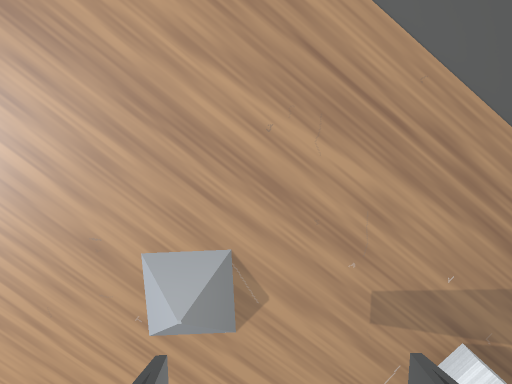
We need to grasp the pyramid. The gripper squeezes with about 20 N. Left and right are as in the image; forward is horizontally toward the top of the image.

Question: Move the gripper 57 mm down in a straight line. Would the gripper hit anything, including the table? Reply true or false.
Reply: true
